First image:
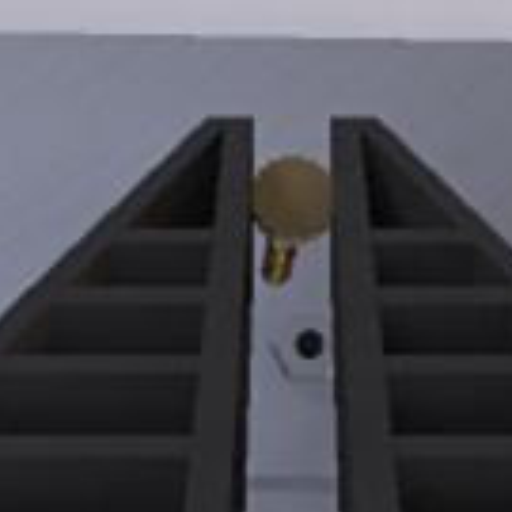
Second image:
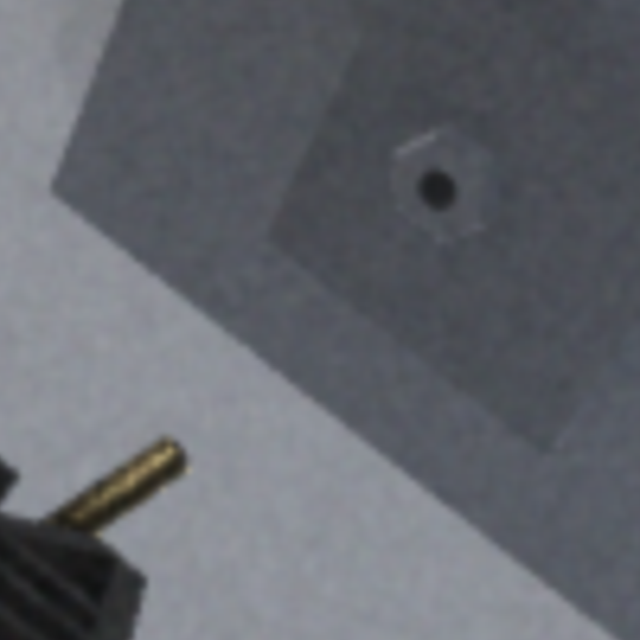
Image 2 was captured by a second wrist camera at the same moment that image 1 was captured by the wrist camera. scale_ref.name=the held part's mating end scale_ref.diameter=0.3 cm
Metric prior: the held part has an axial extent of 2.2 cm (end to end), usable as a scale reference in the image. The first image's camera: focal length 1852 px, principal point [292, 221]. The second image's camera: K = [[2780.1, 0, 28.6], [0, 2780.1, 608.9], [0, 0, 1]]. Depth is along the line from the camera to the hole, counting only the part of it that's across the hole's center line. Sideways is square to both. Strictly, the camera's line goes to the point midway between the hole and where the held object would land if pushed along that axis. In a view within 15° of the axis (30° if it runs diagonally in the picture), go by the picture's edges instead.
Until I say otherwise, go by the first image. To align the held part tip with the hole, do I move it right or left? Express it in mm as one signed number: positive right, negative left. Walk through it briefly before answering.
Tip at [275, 271], hole at [309, 344]
Gap along the axis ≈ 38.1 mm
Pushed straight in, it lands at [278, 342]
Its miss has a component of 30.7 px left
Scale that way ≈ 8.86 px/mm
Offset = 30.7 / 8.86 = 3.5 mm
=> 3.5

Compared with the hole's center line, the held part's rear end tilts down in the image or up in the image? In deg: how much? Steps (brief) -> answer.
Tip at [275, 271]
20 mm back along its center line: [292, 205]
If it were straight, that would be at [273, 220]
The difference has a component of 15.7 px up in the image
At about 11.85 px/mm, that's 15.7 / 11.85 = 1.3 mm
Its rear end leans asin(1.3 / 20) = 4° that way, so its tip points down in the image
=> up, 4 degrees

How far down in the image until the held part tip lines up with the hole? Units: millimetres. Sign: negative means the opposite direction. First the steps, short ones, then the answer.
Tip at [275, 271], hole at [309, 344]
Gap along the axis ≈ 38.1 mm
Pushed straight in, it lands at [278, 342]
Its miss has a component of 2.0 px up in the image
Scale that way ≈ 8.81 px/mm
Offset = 2.0 / 8.81 = 0.2 mm
=> 0.2

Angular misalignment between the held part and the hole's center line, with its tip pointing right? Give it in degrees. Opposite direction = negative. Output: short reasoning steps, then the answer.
Tip at [275, 271]
20 mm back along its center line: [292, 205]
If it were straight, that would be at [273, 220]
The difference has a component of 18.6 px right
At about 12.12 px/mm, that's 18.6 / 12.12 = 1.5 mm
Its rear end leans asin(1.5 / 20) = 4° that way, so its tip points left
=> -4
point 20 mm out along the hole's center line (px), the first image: [311, 310]
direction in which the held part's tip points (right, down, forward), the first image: [-0.08, 0.30, 0.95]
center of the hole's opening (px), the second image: [437, 190]
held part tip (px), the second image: [173, 455]
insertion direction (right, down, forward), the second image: [0.61, -0.49, 0.62]
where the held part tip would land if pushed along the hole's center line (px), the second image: [473, 219]
